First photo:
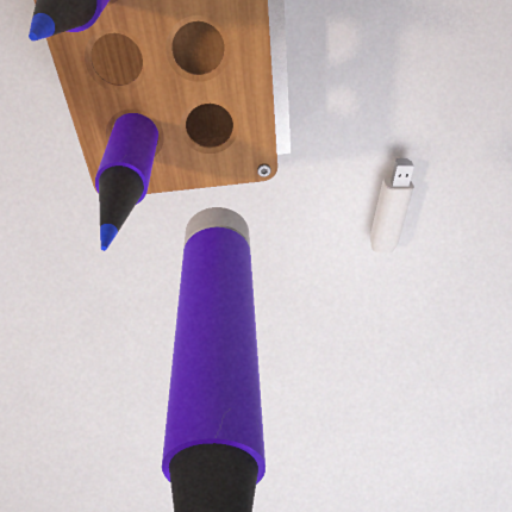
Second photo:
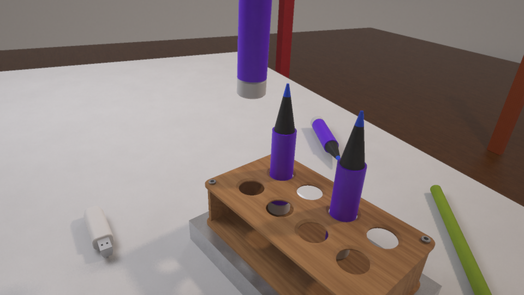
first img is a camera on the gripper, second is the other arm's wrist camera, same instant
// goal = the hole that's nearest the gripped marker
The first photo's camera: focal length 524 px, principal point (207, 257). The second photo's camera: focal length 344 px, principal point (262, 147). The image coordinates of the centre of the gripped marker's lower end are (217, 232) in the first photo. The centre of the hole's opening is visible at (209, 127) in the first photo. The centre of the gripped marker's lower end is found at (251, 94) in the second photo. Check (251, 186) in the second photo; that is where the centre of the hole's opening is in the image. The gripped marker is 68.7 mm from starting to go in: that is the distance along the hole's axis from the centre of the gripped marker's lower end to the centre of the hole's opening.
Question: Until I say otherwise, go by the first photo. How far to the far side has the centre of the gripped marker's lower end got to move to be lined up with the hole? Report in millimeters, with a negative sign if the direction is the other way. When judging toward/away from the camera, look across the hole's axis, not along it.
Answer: 2

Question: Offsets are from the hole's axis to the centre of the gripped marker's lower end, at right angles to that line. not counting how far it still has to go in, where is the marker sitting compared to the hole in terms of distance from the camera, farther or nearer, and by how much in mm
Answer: nearer, 2 mm

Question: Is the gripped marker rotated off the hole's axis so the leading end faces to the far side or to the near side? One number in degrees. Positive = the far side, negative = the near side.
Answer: 2.0

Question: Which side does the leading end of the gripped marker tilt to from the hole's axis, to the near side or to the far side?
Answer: Far side
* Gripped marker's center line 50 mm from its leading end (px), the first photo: (214, 378)
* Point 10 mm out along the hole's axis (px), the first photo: (208, 139)
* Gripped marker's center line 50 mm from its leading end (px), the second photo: (255, 3)
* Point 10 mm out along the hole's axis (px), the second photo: (252, 174)
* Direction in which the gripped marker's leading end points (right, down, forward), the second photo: [-0.06, 0.86, 0.50]
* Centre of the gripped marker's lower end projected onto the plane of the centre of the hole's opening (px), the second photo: (249, 189)
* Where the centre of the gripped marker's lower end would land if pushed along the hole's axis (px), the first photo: (218, 122)
